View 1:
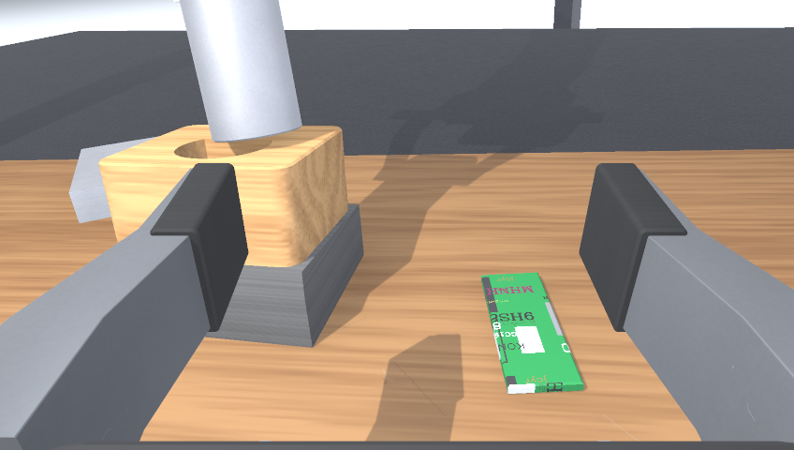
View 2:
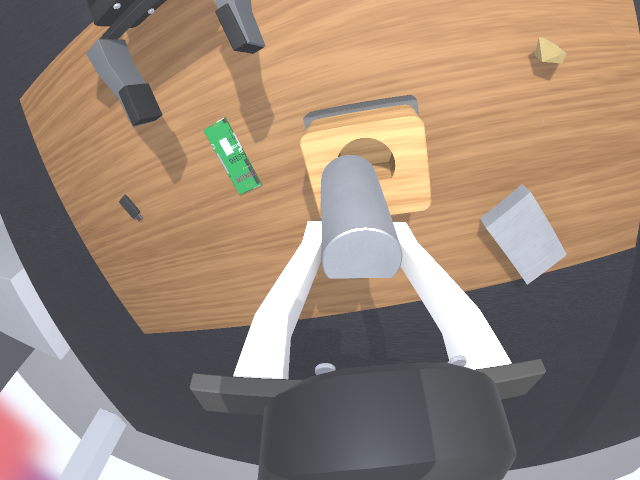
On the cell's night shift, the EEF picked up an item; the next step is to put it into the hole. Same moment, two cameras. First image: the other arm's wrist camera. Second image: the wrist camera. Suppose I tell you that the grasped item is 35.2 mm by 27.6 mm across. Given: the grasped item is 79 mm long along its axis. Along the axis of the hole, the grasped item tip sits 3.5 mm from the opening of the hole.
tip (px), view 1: (258, 133)
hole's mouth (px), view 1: (223, 146)
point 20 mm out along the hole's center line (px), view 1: (215, 94)
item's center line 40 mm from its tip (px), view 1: (235, 27)
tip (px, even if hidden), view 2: (349, 180)
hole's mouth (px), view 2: (365, 165)
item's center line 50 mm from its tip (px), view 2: (356, 224)
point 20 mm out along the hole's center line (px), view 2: (366, 178)
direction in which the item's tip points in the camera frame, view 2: [0.00, -0.60, 0.80]
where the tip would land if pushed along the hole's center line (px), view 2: (349, 178)
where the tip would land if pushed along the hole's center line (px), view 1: (259, 142)
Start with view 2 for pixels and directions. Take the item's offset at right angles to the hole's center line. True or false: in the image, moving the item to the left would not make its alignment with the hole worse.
False
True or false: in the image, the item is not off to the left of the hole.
False
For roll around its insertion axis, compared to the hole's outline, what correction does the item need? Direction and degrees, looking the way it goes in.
Counterclockwise 14°
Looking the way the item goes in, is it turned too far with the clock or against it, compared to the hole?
With it
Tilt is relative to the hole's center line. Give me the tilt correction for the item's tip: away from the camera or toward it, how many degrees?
Away from the camera, 2°
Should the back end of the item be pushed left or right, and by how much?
Left, 7°
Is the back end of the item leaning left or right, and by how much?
Right, 7°
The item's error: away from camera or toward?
Away from the camera.
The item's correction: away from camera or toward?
Toward the camera.
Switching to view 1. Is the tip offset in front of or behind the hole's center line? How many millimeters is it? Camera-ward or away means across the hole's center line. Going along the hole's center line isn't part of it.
0.0 mm
